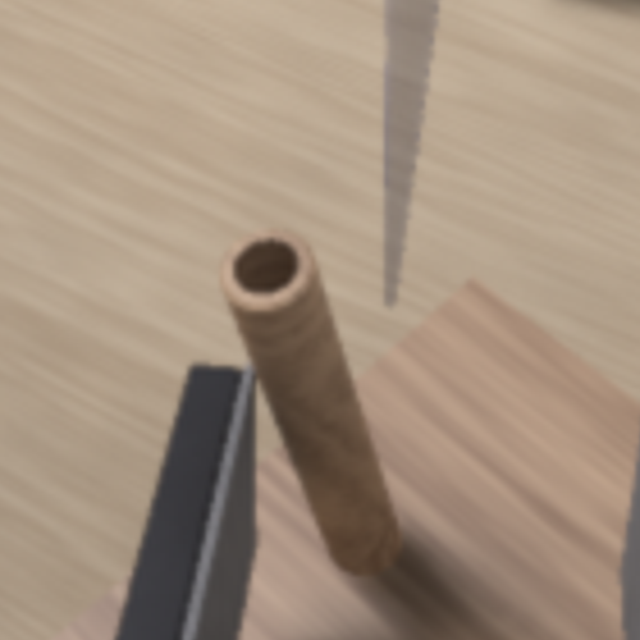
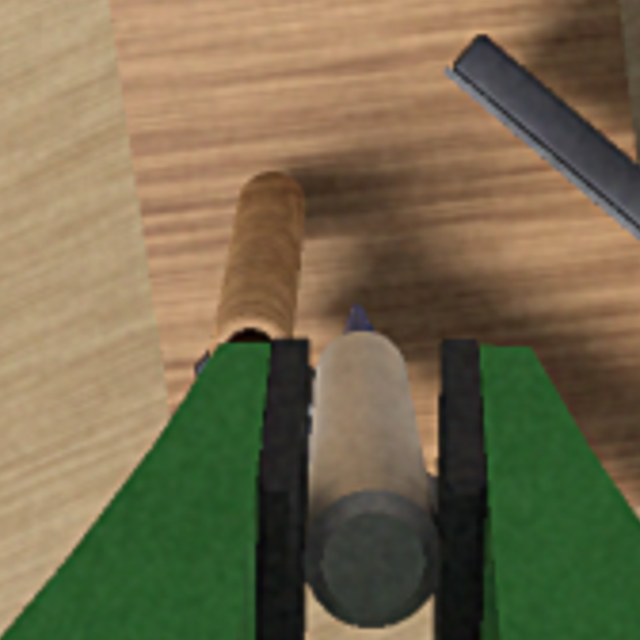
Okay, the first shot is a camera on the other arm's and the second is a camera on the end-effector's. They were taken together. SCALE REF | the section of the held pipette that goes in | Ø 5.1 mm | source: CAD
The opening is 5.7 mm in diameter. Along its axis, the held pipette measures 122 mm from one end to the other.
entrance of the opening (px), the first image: (266, 266)
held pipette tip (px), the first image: (389, 302)
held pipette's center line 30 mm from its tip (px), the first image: (411, 13)
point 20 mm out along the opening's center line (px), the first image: (213, 113)
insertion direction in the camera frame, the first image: [0.09, 0.69, 0.71]
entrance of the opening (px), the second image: (250, 354)
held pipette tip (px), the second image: (356, 308)
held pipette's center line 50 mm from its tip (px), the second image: (361, 376)
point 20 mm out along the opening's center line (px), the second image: (239, 429)
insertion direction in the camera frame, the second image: [-0.06, -0.21, 0.98]
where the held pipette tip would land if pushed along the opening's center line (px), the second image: (356, 303)
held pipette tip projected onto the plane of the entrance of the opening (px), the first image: (392, 313)

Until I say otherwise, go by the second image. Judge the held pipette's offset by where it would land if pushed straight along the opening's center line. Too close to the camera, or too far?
Too close.

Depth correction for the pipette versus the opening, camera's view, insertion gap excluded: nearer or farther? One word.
farther

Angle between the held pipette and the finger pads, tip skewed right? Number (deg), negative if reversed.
-1

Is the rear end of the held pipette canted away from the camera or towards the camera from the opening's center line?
towards

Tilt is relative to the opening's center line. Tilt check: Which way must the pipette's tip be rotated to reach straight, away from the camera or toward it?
The tip must be rotated 13° toward the camera.

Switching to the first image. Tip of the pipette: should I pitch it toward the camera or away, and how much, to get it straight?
Away, 4°

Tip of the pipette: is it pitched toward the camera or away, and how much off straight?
Toward, 4°
